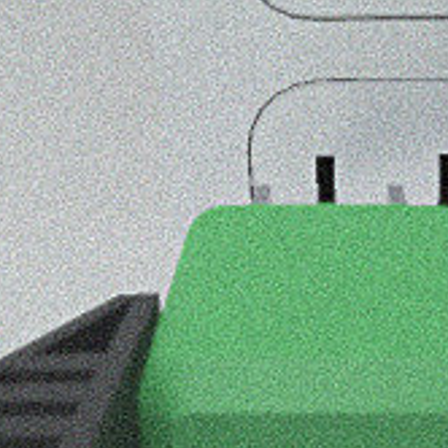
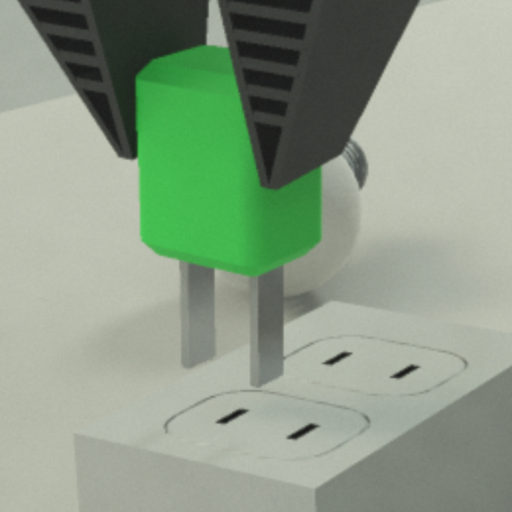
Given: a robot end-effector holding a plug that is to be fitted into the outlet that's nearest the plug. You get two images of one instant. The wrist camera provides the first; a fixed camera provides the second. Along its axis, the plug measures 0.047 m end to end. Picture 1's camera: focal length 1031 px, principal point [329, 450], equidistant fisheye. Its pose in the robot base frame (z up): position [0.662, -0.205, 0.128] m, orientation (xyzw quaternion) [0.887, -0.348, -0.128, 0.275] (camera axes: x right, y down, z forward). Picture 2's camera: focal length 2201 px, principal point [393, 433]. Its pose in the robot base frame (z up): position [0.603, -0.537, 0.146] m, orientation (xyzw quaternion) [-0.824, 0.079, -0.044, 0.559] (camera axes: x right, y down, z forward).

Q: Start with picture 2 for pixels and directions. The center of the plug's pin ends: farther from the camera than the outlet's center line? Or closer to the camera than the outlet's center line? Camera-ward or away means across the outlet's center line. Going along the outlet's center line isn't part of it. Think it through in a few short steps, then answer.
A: Picture 2: tip at [232, 372], outlet at [267, 423]
Picture 1: tip at [329, 212], outlet at [386, 184]
Let g be the gap along the axis, d the offset away from picture 2's camera, and s the offset to the right in picture 2
s ≈ -4.8 mm
In picture 2 it looks 7.8 mm out along the axis: 0.93 g + 0.37 d = 7.8
In picture 1 it looks 2.6 mm out along the axis: 0.35 g - 0.78 d - 0.52 s = 2.6
Solving: g = 7.2 mm, d = 3.1 mm
So: Farther
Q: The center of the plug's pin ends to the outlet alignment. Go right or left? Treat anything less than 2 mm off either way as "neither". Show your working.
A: Tip at [232, 372], outlet at [267, 423]
Gap along the axis ≈ 7.1 mm
Pushed straight in, it lands at [234, 417]
Its miss has a component of 32.4 px left
Scale that way ≈ 6.73 px/mm
Offset = 32.4 / 6.73 = 4.8 mm
So: Right
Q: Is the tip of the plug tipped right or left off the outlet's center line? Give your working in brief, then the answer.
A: Tip at [232, 372]
30 mm back along its center line: [230, 177]
If it were straight, that would be at [223, 176]
The difference has a component of 6.7 px right
At about 7.0 px/mm, that's 6.7 / 7.0 = 1.0 mm
Its rear end leans asin(1.0 / 30) = 2° that way, so its tip points left
So: Left
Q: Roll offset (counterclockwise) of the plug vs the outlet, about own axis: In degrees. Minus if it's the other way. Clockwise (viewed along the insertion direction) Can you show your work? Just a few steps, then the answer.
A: Across its tip, its midline runs from [194, 362] to [271, 383]
Matched to the outlet, that would run from [193, 363] to [272, 382]
So it's rolled about 2° clockwise
So: -2
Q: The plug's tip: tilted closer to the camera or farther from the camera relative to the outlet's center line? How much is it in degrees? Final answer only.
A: 1 degree farther
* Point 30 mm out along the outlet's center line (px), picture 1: [391, 317]
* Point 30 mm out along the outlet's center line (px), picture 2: [259, 229]
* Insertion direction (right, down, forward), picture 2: [0.02, 0.93, 0.37]
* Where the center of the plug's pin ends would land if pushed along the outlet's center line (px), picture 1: [331, 187]
